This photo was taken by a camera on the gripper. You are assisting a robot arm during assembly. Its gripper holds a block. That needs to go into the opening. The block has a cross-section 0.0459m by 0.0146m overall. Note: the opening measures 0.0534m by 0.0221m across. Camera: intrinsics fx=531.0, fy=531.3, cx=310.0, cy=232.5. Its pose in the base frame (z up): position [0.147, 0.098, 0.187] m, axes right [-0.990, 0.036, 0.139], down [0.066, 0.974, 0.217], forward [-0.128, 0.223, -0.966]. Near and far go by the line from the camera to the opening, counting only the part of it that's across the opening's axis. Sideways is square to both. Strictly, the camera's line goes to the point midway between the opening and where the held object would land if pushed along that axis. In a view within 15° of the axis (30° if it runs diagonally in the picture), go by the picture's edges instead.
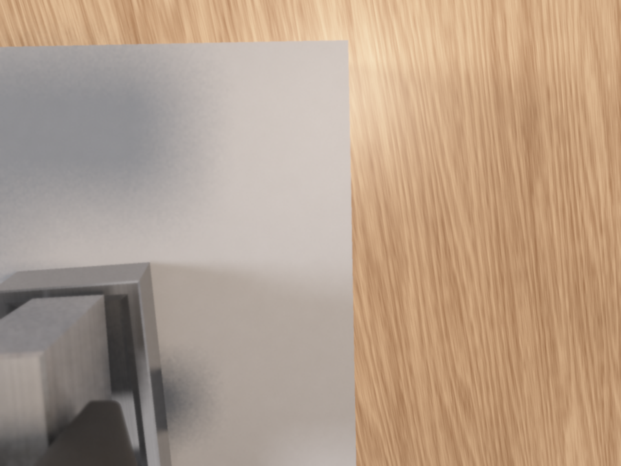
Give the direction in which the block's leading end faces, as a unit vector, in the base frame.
[-0.01, 0.09, -1.00]

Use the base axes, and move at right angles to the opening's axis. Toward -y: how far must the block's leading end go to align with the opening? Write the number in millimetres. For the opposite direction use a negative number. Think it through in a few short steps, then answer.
Move to the right ≈ 3.0 mm, along [-0.85, 0.52, 0.00]
Move away from the viewer ≈ 6.7 mm, along [0.52, 0.85, 0.00]
y: 3.0 × 0.52 + 6.7 × 0.85 = 7.3 mm
=> -7.3

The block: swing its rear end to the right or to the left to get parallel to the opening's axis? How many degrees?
3° right

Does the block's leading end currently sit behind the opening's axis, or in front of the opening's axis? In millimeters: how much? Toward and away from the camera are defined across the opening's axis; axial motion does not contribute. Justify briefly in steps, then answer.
Leading end at [78, 396], opening at [84, 413]
Gap along the axis ≈ 5.1 mm
Pushed straight in, it lands at [84, 385]
Its miss has a component of 26.8 px toward the viewer
Scale that way ≈ 3.99 px/mm
Offset = 26.8 / 3.99 = 6.7 mm
=> 6.7 mm in front

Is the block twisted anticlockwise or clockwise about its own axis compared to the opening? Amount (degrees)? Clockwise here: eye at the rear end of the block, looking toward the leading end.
1° clockwise

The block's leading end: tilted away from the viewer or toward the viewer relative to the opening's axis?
Away

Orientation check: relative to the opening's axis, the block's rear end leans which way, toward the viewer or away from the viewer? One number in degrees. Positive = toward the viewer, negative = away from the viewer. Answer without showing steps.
+4

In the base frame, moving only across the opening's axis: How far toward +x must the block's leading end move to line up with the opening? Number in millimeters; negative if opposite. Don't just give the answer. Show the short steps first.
Move to the right ≈ 3.0 mm, along [-0.85, 0.52, 0.00]
Move away from the viewer ≈ 6.7 mm, along [0.52, 0.85, 0.00]
x: 3.0 × -0.85 + 6.7 × 0.52 = 0.9 mm
=> +0.9

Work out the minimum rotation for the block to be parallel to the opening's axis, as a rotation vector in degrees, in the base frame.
[-5, 0, 0]
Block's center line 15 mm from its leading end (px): [54, 429]
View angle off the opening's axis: 33°
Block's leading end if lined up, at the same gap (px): [77, 426]
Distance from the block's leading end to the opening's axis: 7.4 mm
